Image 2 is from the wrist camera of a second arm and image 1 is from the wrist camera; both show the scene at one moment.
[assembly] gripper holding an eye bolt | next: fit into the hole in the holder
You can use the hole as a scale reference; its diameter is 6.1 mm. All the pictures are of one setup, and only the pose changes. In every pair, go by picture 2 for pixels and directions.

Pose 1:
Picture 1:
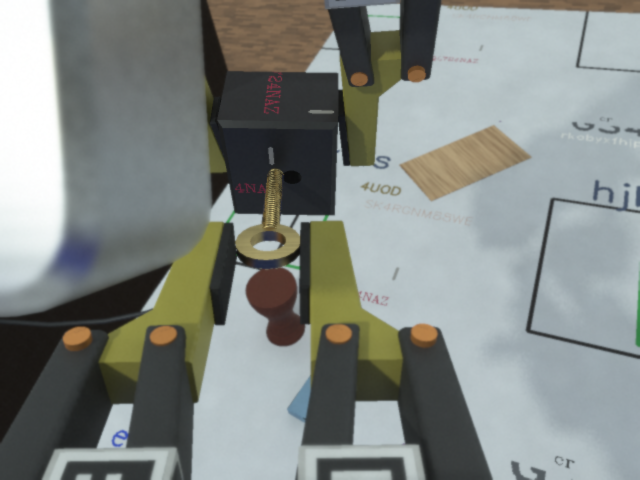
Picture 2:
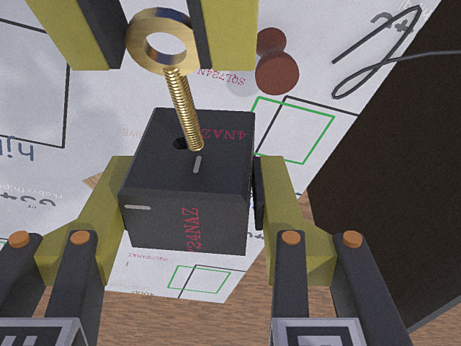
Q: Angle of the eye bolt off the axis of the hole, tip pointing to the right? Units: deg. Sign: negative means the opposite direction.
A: 6.8

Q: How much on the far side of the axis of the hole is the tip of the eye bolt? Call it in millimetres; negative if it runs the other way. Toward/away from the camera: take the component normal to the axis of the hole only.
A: -4.3

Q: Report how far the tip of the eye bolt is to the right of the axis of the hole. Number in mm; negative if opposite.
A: 3.7

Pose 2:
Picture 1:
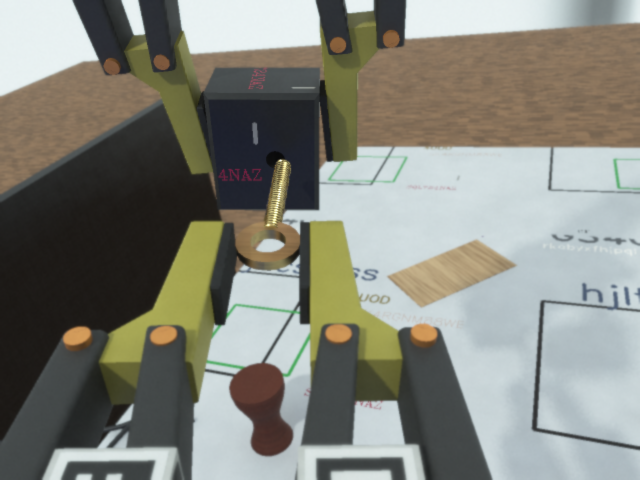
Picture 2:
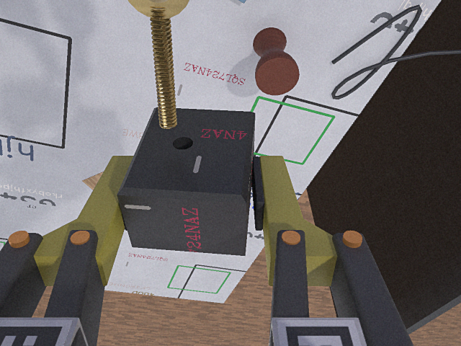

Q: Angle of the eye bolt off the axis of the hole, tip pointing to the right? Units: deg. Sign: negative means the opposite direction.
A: -3.2

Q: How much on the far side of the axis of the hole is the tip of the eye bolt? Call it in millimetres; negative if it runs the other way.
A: -1.2

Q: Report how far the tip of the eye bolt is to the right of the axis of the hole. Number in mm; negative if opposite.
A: -3.5

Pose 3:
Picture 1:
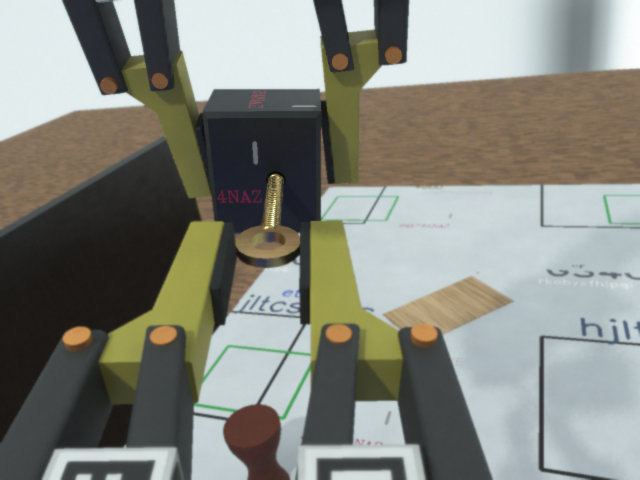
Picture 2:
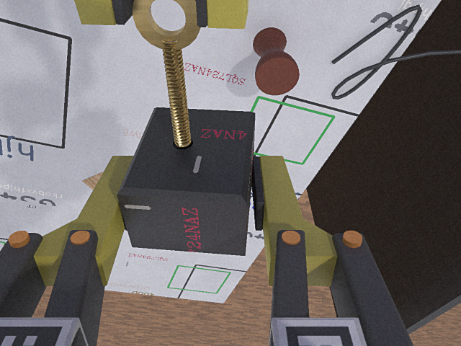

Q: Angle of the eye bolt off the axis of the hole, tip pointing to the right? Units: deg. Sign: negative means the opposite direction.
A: 0.0

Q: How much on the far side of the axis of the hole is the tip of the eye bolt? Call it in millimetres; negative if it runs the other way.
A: 0.2

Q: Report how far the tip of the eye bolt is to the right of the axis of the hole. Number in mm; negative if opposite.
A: 0.0

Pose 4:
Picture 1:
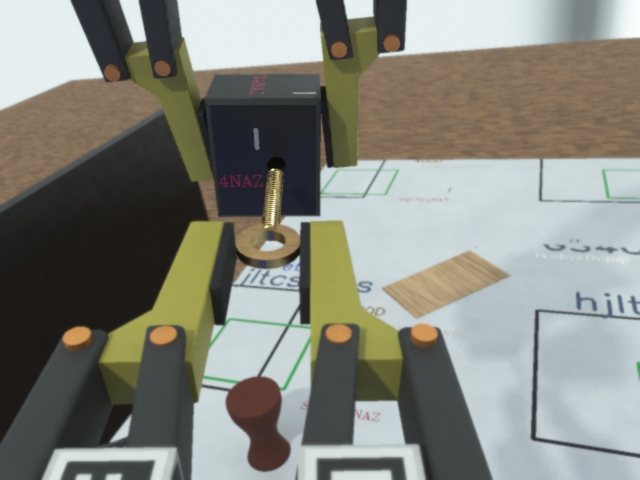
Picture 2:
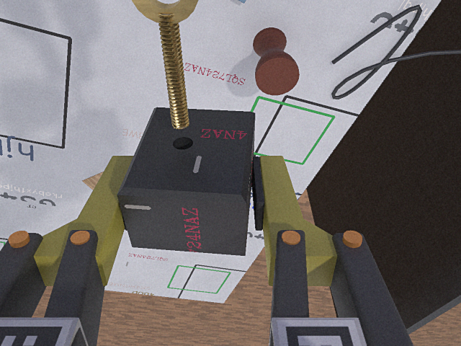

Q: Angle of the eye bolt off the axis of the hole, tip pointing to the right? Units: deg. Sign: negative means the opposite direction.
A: 0.0

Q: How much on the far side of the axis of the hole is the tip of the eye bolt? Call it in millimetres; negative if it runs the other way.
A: 0.0

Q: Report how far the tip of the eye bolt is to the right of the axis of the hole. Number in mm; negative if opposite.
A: 0.0

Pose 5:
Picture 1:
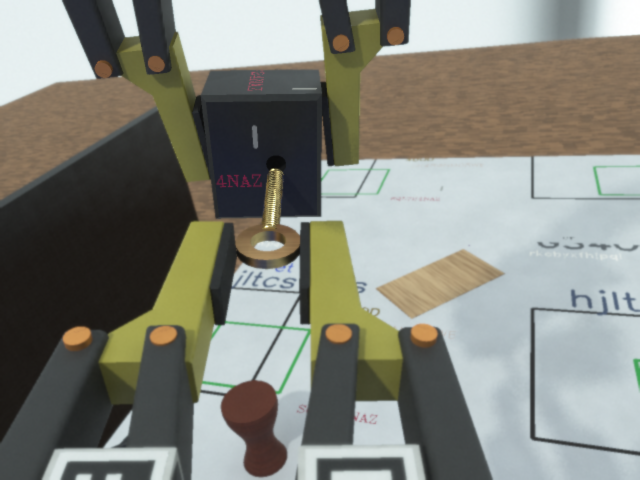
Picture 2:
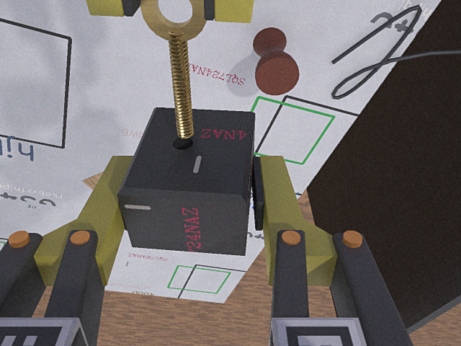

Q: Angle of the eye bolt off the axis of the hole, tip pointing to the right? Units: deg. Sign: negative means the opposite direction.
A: -1.3

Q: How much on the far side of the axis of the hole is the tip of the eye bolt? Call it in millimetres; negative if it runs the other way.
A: 3.1

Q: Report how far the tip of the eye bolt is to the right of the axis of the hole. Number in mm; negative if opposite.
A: 1.1

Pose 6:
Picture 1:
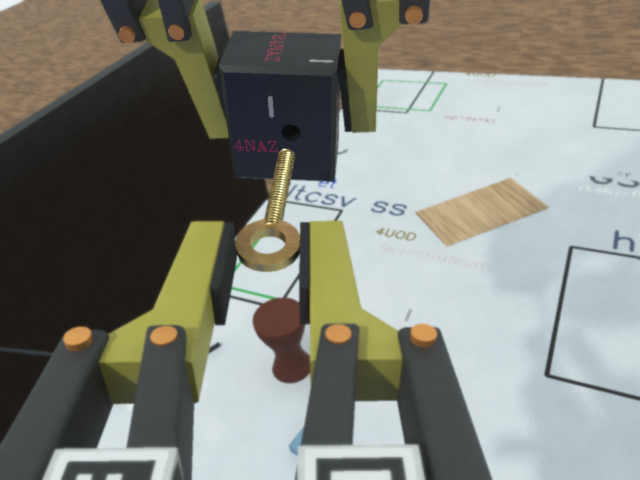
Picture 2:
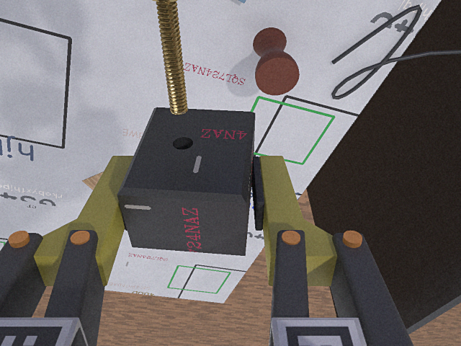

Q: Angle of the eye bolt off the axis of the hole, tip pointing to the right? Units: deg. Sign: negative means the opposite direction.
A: 0.0

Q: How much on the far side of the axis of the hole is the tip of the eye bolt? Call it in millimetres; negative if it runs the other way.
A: 0.1

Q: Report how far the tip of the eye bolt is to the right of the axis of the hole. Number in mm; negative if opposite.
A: 0.0
